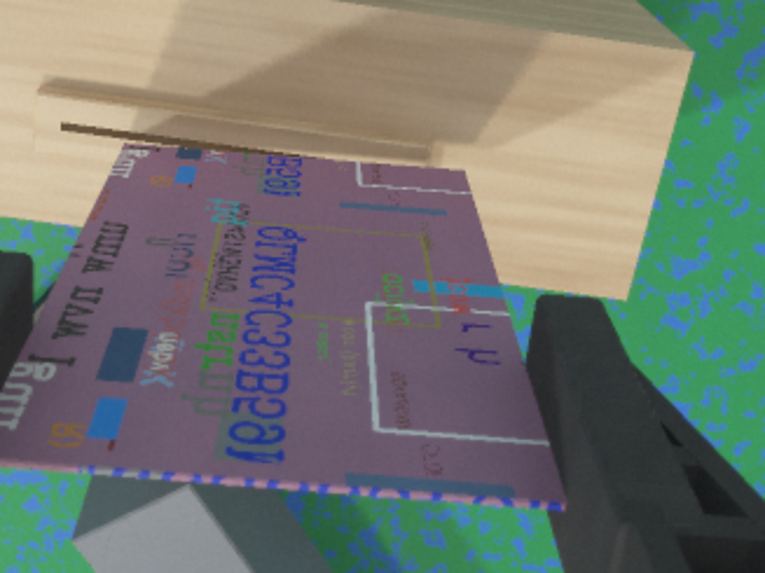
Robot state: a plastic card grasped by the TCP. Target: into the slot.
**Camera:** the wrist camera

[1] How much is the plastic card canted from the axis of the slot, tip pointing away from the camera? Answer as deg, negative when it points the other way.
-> 0.0
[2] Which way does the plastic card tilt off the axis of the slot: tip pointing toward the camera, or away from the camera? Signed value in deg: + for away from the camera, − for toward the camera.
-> 0.0
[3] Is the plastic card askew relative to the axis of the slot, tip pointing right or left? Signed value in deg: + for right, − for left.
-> 0.0
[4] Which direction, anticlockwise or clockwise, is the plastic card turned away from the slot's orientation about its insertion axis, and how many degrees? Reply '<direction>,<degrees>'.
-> anticlockwise,3.5
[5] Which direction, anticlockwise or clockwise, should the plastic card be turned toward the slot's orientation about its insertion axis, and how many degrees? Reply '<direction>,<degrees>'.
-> clockwise,3.5
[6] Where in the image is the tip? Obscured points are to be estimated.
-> (294, 158)
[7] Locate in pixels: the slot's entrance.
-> (230, 149)
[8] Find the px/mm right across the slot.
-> 6.3
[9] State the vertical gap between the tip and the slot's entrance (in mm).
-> 2
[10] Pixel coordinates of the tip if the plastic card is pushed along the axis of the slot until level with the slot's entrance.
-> (294, 155)
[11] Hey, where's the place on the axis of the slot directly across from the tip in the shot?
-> (229, 153)
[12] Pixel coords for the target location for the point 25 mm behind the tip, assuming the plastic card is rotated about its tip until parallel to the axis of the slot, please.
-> (289, 220)
